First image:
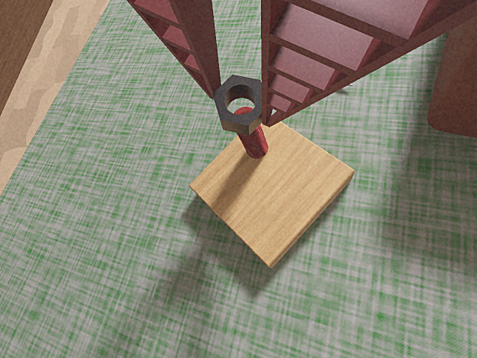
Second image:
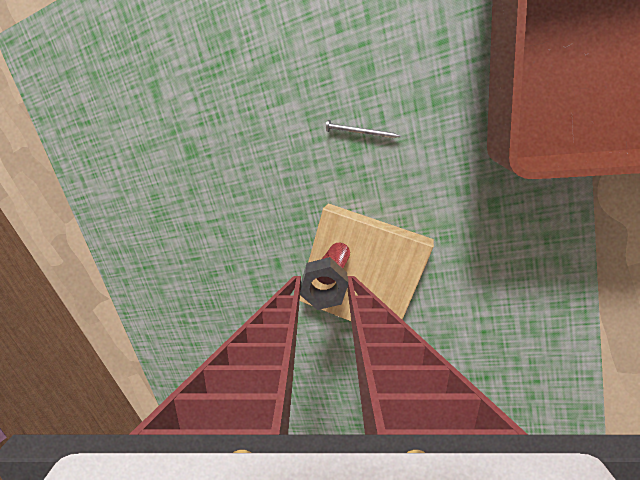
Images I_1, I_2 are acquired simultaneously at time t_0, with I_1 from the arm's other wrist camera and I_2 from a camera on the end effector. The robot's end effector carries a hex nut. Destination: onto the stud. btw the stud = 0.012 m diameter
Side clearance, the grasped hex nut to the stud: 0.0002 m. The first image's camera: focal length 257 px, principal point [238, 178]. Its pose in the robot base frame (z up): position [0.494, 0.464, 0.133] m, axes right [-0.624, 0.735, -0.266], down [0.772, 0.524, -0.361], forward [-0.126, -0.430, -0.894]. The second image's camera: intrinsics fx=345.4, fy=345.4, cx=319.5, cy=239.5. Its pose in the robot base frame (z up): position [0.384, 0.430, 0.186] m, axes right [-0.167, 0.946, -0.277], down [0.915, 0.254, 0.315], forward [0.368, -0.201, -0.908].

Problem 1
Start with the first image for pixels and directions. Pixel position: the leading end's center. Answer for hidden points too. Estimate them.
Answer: [241, 111]

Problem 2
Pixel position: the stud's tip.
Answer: [243, 117]

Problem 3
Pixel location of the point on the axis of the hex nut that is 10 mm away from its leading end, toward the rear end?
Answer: [240, 99]

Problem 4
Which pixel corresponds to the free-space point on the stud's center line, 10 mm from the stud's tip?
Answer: [237, 102]

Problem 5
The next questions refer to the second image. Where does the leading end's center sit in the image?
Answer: [323, 277]

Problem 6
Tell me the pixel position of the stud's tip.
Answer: [325, 273]

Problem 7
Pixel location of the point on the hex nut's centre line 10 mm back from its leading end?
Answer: [323, 288]

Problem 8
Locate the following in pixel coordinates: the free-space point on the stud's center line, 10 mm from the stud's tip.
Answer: [319, 283]

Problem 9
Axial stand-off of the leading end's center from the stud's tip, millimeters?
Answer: 4.2 mm

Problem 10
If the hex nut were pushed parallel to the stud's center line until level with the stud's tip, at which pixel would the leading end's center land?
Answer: [326, 274]

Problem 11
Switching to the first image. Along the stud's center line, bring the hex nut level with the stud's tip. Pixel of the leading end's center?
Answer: [244, 117]

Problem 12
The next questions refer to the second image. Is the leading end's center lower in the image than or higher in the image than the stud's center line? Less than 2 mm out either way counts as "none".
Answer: none

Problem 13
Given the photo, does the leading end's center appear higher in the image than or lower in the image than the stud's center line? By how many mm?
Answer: Lower, 0.1 mm

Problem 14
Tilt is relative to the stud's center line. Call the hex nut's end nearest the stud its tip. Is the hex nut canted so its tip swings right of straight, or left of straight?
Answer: Left

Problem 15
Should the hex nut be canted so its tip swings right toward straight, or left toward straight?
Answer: Right
